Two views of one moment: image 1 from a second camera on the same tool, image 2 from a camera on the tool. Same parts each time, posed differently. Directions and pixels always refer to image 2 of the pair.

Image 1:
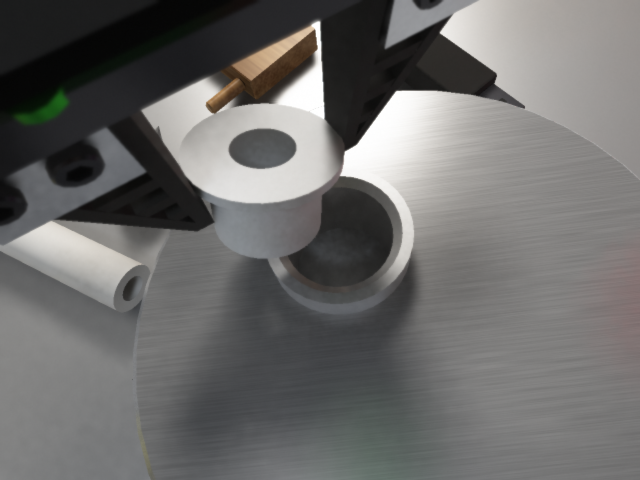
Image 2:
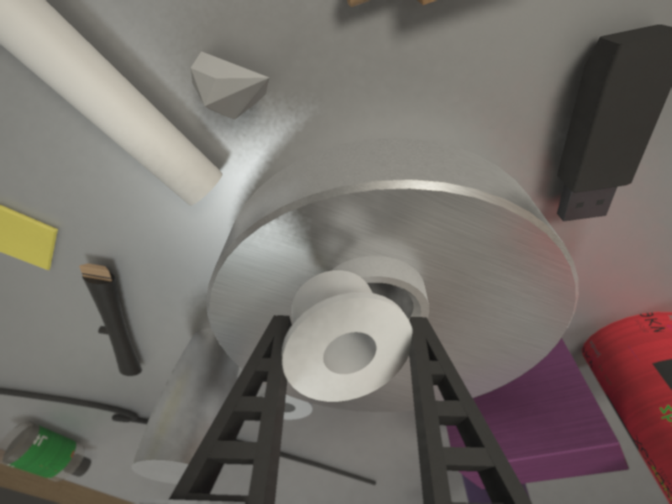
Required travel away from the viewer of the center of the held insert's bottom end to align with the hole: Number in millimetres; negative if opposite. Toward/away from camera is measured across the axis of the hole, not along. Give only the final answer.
8.3
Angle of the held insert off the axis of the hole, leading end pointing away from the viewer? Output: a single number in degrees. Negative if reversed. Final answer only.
14
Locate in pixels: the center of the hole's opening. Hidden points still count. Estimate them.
(373,314)
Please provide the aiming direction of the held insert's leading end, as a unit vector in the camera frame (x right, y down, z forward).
[-0.23, -0.45, 0.86]

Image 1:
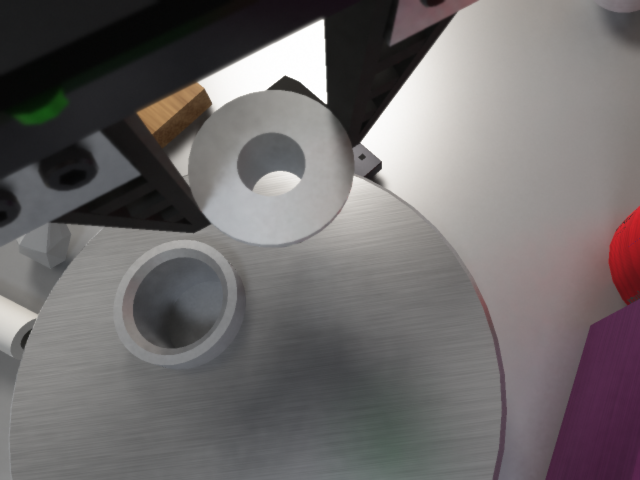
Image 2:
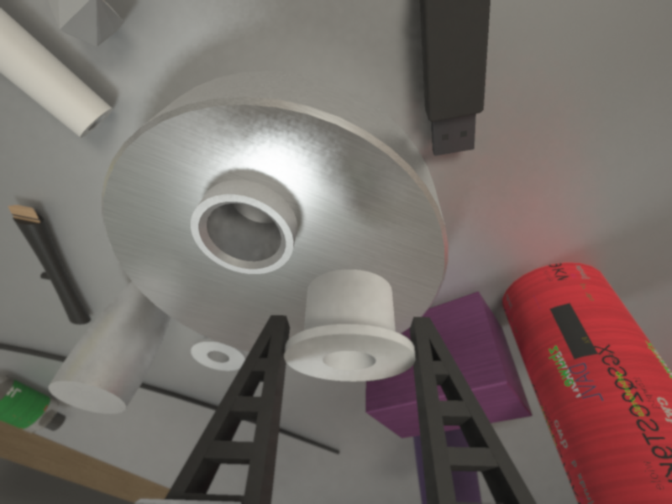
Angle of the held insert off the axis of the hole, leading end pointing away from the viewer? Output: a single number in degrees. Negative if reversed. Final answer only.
-9
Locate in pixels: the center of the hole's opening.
(242,238)
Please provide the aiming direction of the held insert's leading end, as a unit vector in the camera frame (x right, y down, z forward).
[0.03, -0.79, 0.61]

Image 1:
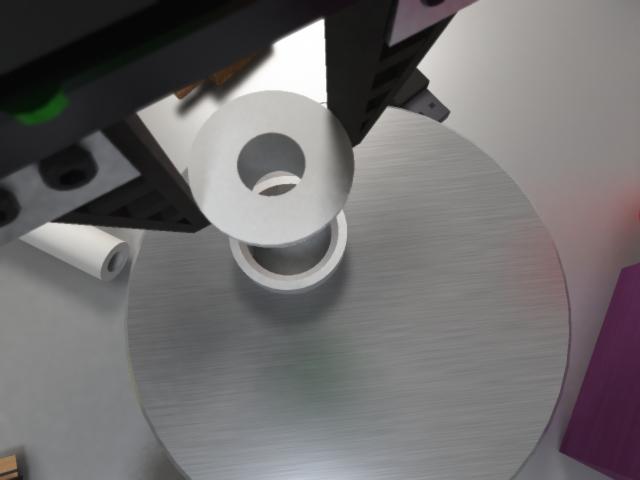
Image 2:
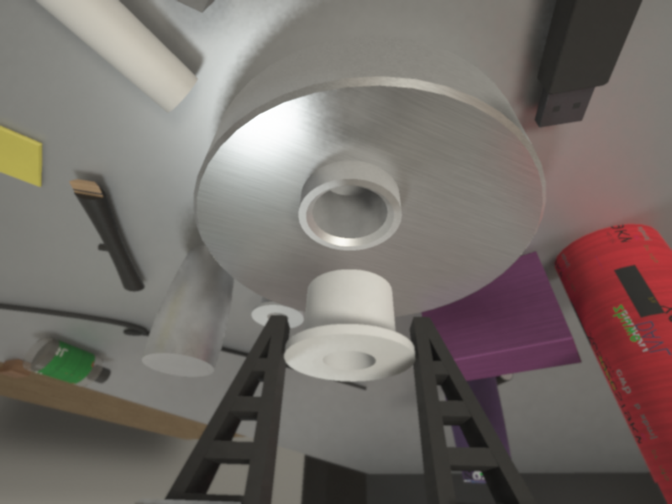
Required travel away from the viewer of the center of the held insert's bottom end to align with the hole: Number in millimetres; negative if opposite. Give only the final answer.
0.0
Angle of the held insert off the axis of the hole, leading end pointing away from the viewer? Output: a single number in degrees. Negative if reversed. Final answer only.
0
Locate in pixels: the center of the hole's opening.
(349,218)
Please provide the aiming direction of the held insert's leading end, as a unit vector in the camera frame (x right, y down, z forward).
[0.03, -0.79, 0.61]

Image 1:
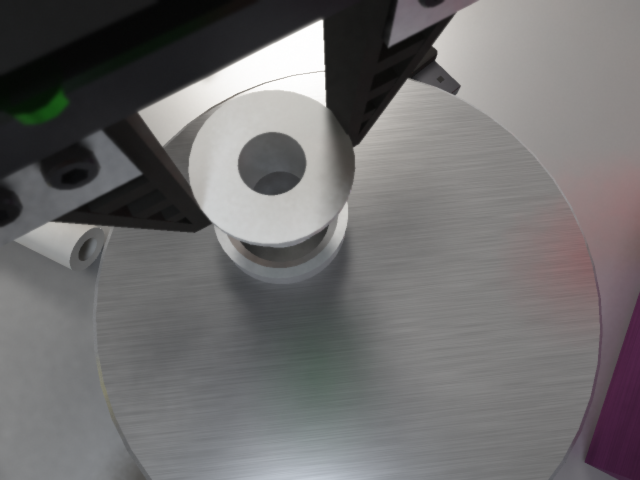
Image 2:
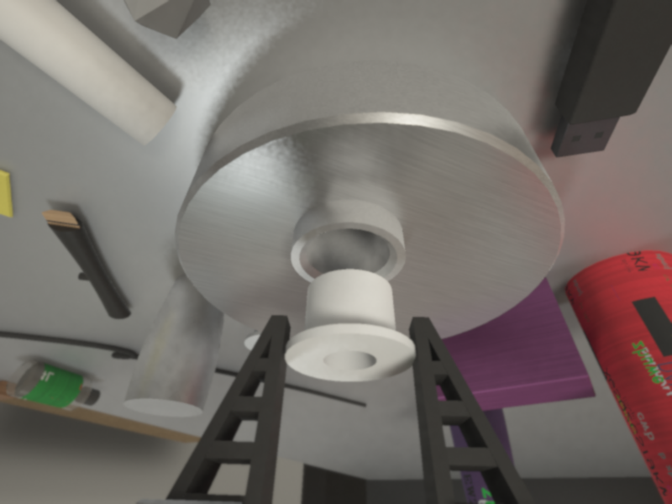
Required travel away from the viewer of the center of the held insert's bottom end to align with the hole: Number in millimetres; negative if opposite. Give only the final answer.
-0.5
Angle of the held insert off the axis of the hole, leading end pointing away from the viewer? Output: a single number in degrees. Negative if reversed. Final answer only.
0
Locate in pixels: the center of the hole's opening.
(347,261)
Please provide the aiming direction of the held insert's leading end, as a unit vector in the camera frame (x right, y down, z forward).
[0.02, -0.79, 0.62]

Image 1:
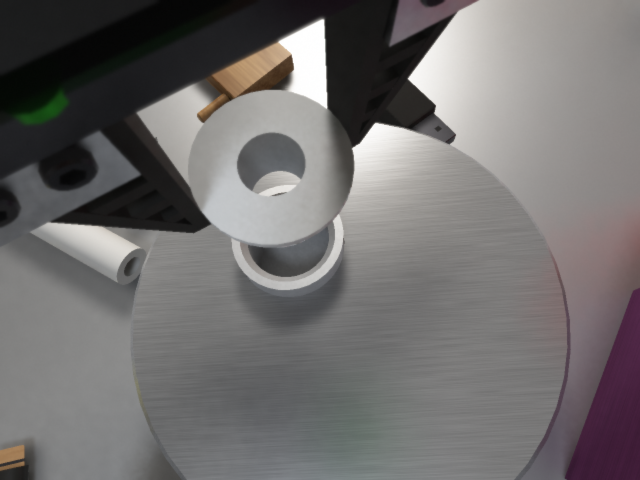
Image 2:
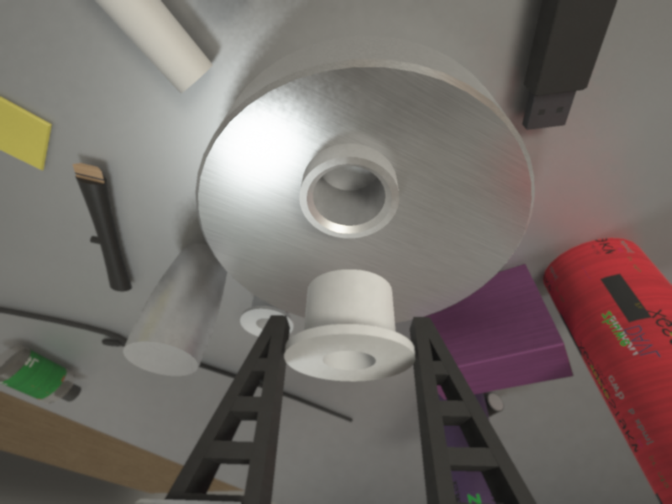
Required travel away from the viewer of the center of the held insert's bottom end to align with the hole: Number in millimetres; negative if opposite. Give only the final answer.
-4.9
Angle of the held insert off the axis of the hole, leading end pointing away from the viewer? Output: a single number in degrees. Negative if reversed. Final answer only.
-7
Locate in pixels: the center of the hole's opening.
(348,201)
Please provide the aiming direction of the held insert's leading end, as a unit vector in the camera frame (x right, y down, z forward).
[0.03, -0.79, 0.61]

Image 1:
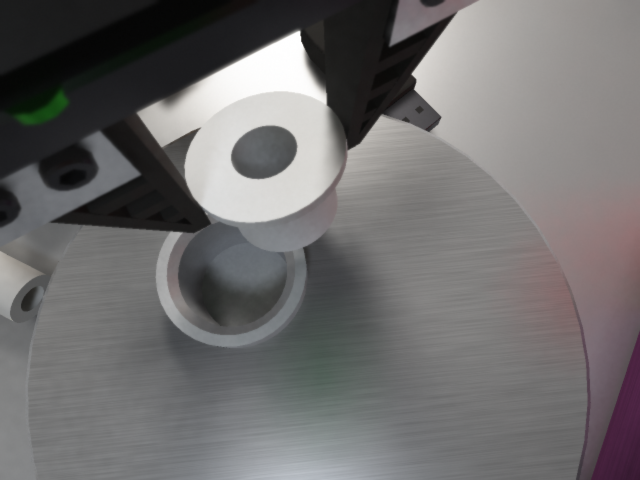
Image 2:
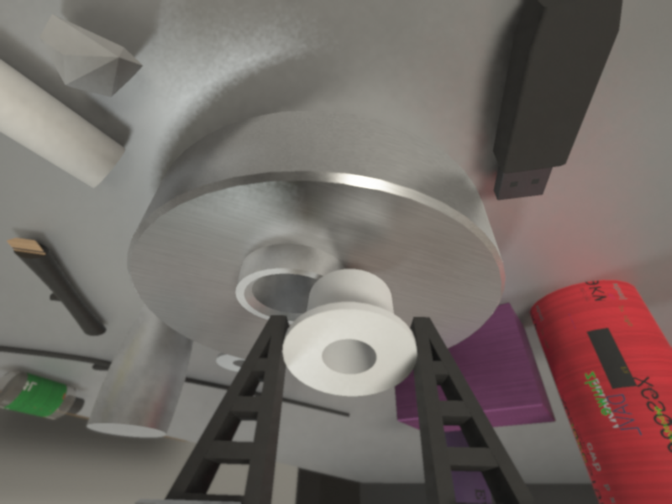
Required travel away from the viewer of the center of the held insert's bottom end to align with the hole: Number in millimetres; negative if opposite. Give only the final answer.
6.8
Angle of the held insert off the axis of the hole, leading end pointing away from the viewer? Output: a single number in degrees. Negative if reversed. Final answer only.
17
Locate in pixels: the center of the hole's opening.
(292,300)
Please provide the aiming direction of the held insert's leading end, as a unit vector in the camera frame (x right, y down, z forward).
[0.05, -0.57, 0.82]
